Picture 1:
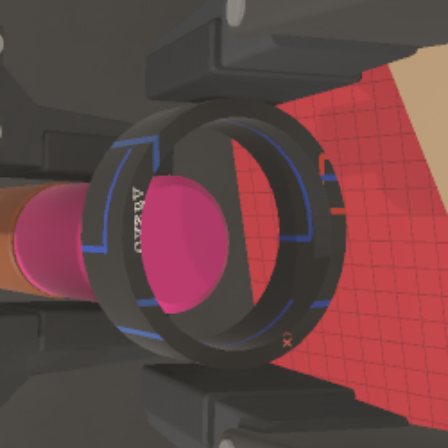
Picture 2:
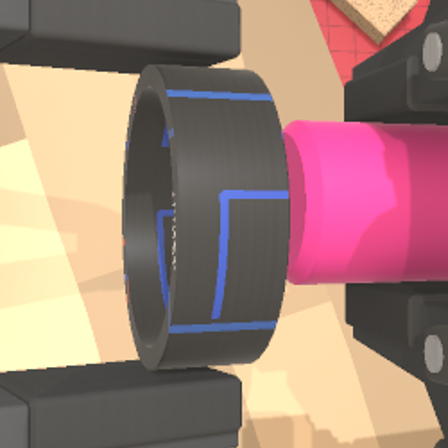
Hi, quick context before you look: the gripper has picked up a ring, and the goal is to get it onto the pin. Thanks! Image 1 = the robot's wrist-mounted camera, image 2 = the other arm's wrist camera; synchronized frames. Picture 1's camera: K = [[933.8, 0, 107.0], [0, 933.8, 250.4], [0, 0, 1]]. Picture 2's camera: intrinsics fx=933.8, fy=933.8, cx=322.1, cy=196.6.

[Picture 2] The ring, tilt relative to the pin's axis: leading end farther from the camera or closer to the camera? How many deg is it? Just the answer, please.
0 degrees
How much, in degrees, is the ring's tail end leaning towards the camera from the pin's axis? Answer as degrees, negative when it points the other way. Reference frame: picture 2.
0
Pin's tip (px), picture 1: [177, 244]
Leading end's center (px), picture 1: [192, 233]
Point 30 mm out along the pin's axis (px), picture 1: [282, 248]
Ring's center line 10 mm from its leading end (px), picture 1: [226, 233]
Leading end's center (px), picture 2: [243, 216]
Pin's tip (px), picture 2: [282, 202]
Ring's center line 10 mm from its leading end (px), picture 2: [176, 216]
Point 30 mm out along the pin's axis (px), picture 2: [77, 202]
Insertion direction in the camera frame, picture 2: [0.93, 0.00, 0.36]
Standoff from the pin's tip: 6 mm
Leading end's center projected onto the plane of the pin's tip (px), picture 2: [283, 216]
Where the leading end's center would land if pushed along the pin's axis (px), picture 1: [173, 233]
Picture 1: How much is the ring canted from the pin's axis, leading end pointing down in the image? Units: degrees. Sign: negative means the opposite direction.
0
